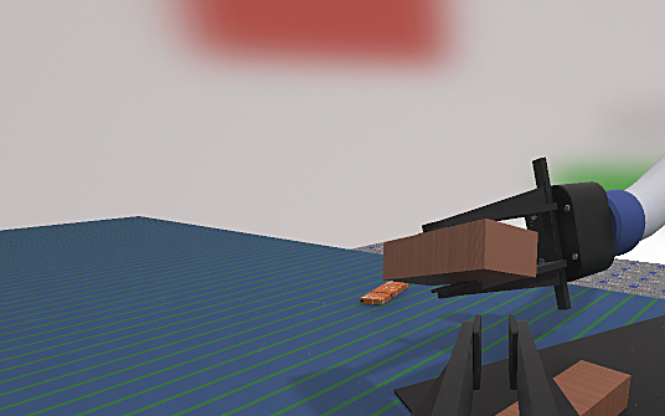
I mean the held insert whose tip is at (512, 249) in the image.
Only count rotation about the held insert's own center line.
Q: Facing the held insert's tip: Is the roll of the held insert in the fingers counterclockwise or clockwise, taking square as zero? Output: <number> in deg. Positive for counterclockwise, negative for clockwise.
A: -17
